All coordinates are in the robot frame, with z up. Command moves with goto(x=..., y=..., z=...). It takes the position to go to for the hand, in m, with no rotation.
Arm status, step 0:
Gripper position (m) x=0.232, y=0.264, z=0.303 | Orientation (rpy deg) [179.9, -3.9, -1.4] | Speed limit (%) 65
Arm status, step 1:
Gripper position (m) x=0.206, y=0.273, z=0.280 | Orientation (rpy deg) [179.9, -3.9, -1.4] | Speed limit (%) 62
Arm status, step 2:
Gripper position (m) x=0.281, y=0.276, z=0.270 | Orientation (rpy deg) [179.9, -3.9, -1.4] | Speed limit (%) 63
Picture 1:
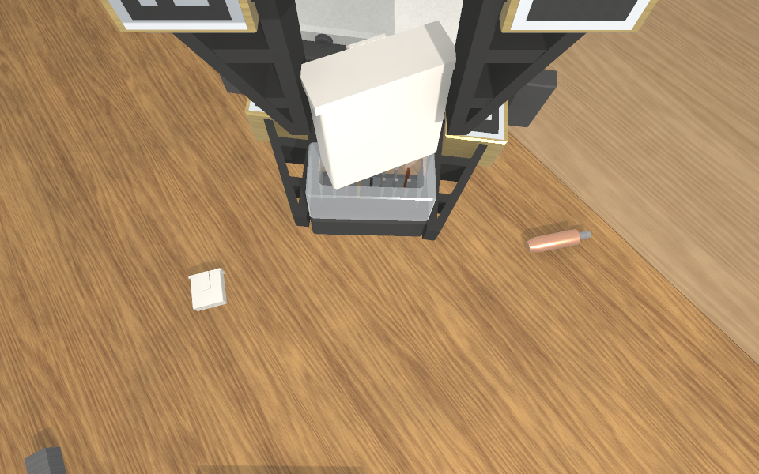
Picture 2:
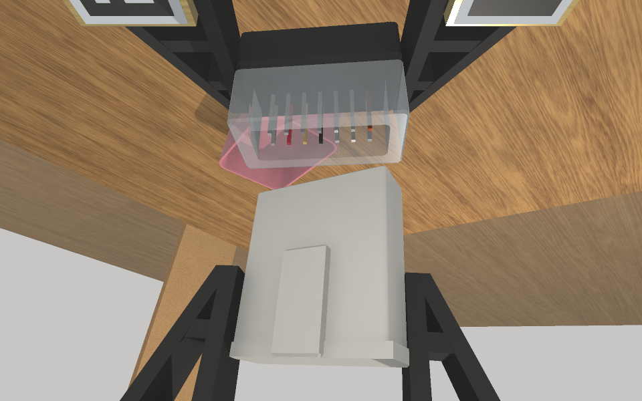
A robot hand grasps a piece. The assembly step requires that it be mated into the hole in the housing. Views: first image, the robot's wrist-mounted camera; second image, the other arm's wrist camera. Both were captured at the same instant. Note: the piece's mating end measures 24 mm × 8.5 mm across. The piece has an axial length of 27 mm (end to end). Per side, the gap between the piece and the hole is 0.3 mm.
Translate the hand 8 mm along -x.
goto(x=0.273, y=0.276, z=0.270)
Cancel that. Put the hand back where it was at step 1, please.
goto(x=0.206, y=0.273, z=0.280)
